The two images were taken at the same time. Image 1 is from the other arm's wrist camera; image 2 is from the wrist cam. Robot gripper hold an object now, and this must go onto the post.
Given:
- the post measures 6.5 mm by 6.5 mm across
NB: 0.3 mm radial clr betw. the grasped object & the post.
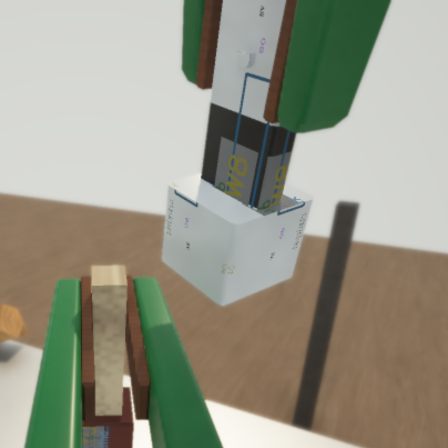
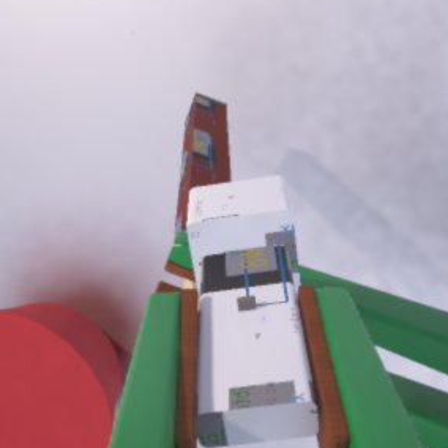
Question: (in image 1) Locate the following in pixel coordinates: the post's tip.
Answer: [108, 275]
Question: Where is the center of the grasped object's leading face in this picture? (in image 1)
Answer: [224, 268]
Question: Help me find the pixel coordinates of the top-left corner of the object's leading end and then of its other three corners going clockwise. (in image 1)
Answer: [158, 260], [228, 235], [294, 277], [220, 308]
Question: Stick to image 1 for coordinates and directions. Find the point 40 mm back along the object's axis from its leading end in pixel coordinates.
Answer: [266, 32]
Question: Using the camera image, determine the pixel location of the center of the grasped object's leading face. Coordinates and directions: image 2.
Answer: [242, 225]
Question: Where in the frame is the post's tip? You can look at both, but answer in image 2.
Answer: [201, 314]
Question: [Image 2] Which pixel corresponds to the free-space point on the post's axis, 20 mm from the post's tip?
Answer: [200, 371]
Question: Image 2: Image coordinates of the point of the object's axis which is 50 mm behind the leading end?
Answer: [253, 383]
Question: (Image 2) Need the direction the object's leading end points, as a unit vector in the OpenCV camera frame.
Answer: [0.01, -0.54, 0.84]
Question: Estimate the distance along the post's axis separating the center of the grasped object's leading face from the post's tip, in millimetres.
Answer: 1 mm
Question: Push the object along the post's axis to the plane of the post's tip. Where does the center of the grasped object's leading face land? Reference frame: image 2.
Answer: [242, 222]
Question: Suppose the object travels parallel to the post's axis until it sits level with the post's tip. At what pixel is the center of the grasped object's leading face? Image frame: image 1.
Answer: [224, 273]
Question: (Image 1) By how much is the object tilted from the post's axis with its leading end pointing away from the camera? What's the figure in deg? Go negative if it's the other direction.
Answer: 0
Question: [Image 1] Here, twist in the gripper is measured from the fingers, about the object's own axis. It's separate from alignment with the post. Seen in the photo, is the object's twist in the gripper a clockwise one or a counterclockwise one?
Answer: It's a counterclockwise twist.
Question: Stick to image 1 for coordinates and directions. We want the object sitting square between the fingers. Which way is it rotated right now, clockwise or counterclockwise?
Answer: Right now it's rotated counterclockwise, by 7°.
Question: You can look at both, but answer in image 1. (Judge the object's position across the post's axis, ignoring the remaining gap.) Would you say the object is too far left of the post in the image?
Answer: No
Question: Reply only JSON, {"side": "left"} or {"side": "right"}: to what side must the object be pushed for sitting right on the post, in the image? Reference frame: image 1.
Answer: {"side": "left"}
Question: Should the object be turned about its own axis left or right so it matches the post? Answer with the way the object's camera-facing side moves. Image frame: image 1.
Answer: Left
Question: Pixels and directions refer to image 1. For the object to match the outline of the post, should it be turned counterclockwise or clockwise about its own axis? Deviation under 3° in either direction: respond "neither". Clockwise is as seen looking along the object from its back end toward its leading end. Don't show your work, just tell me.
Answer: Clockwise
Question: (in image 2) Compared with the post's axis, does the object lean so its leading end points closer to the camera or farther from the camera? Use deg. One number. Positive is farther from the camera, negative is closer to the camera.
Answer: 0
